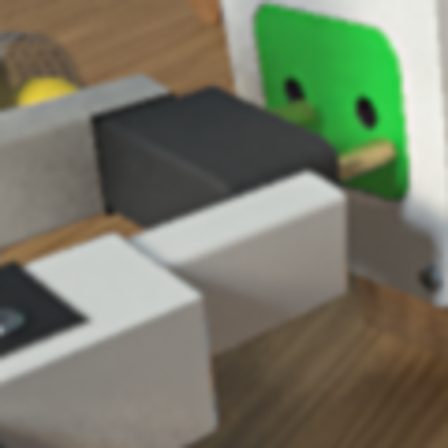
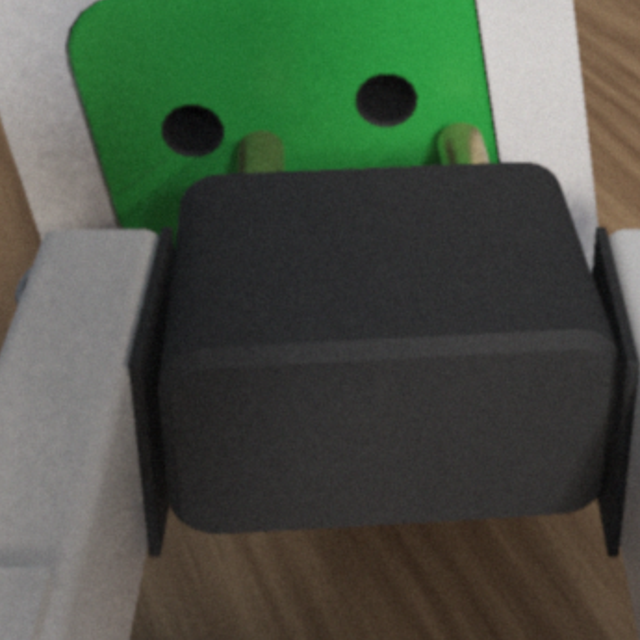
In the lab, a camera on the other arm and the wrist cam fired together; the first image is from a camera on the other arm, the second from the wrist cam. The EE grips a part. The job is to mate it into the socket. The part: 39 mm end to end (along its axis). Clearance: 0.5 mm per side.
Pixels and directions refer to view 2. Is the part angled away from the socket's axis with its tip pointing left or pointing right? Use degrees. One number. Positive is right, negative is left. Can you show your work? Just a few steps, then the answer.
Tip at [360, 143]
30 mm back along its center line: [383, 357]
If it were straight, that would be at [367, 361]
The difference has a component of 16.1 px right
At about 13.29 px/mm, that's 16.1 / 13.29 = 1.2 mm
Its back end leans asin(1.2 / 30) = 2° that way, so its tip points left
So: -2
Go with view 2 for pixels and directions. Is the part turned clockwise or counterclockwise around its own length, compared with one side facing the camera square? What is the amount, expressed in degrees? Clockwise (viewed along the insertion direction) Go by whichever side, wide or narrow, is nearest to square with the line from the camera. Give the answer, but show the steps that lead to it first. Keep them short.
Across its tip, its midline runs from [239, 148] to [481, 138]
Square to the camera, that would run from [240, 157] to [481, 130]
So it's rolled about 5° clockwise
So: Clockwise, 5°
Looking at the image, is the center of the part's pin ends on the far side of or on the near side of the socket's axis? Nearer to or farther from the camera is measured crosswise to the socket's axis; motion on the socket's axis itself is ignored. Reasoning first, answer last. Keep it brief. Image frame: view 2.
View 2: tip at [360, 143], socket at [289, 115]
View 1: tip at [346, 129], socket at [329, 102]
Let g be the gap along the axis, d the offset away from view 2's camera, and s the offset to the right in view 2
s ≈ 6.9 mm
In view 2 it looks 2.3 mm out along the axis: 0.52 g + 0.85 d - 0.04 s = 2.3
In view 1 it looks -1.1 mm out along the axis: 0.8 g + 0.33 d - 0.5 s = -1.1
Solving: g = 2.3 mm, d = 1.6 mm
So: Far side
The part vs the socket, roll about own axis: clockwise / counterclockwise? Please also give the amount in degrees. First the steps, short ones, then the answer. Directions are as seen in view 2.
Across its tip, its midline runs from [239, 148] to [481, 138]
Matched to the socket, that would run from [241, 165] to [480, 122]
So it's rolled about 9° clockwise
So: Clockwise, 9°
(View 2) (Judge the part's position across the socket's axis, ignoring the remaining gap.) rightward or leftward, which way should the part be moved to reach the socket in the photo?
leftward
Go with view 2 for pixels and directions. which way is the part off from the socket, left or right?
right
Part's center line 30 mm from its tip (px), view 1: [208, 182]
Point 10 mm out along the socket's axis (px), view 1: [285, 117]
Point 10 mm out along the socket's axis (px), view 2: [285, 174]
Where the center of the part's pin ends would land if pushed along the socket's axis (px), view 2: [360, 130]
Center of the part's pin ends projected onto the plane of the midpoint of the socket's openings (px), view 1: [356, 125]
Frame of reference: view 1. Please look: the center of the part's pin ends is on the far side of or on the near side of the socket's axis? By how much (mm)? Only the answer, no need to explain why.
Near side, 4.8 mm
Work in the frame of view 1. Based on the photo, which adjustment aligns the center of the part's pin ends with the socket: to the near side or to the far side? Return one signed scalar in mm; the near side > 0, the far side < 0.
-4.8
